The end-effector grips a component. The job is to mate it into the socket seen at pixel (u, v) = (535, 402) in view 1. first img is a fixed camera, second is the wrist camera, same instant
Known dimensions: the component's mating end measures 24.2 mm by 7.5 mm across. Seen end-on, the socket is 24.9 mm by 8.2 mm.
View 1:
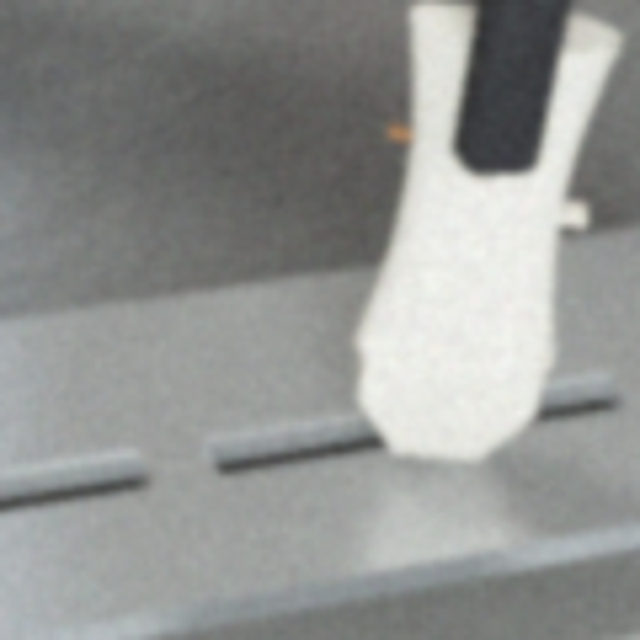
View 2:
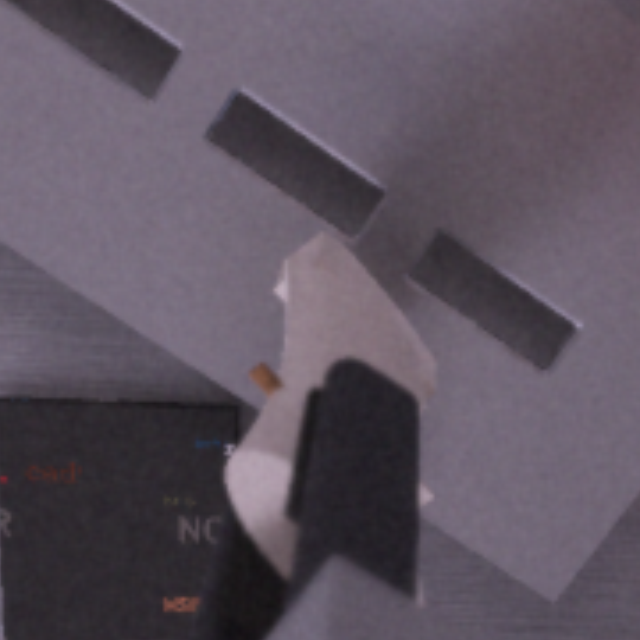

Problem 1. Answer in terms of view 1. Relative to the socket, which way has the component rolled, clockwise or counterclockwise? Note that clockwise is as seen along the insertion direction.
clockwise

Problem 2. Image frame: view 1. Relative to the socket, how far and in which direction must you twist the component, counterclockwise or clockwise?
Twist it 16° counterclockwise.

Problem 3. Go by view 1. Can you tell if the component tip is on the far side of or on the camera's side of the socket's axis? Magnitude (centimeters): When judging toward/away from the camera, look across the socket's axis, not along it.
1.32 cm to the camera's side

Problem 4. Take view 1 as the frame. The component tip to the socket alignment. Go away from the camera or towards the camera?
away

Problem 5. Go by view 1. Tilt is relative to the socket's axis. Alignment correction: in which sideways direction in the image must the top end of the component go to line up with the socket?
Left

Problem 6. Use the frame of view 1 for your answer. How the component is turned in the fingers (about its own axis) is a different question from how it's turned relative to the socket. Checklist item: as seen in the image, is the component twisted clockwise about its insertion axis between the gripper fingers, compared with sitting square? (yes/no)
Yes

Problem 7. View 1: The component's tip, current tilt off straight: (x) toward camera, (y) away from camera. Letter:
y

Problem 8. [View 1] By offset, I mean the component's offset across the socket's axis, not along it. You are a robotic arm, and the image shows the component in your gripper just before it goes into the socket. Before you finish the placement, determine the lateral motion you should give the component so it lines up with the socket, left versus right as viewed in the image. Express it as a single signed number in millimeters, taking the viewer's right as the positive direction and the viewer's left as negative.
+13.8 mm
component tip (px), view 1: (436, 447)
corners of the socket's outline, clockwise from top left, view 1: (443, 401), (608, 374), (626, 404), (459, 432)
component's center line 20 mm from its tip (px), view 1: (456, 342)
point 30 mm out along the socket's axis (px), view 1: (540, 226)
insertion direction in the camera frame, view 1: [-0.11, 0.87, 0.48]
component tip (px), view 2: (363, 285)
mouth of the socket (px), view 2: (494, 303)
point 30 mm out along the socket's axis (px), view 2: (513, 344)
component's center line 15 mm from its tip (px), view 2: (358, 323)
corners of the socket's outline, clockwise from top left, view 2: (440, 230), (579, 328), (546, 373), (407, 277)
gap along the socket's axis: 0.11 cm
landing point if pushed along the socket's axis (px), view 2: (363, 284)
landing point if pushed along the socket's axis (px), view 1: (436, 454)
